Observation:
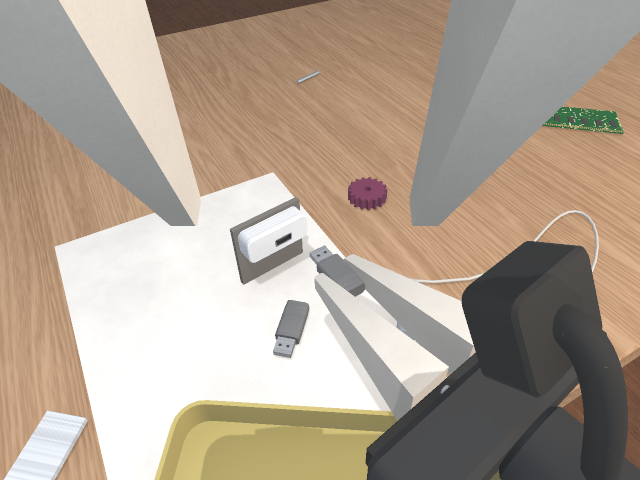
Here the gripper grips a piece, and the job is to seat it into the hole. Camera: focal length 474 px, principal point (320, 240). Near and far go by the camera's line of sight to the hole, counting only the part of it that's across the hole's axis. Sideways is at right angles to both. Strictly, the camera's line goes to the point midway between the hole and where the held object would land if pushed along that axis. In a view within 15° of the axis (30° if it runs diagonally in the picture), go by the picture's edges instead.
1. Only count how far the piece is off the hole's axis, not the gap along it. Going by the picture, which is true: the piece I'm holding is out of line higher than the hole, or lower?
higher
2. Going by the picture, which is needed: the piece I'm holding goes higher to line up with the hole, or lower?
lower
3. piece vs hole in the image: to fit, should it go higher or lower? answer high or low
low
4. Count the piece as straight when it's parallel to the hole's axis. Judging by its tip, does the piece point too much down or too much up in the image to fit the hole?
up
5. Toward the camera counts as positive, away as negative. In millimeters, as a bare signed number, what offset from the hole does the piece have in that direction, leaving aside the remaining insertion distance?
9.2
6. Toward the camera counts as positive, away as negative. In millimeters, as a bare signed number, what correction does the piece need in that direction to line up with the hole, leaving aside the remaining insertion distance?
-9.2
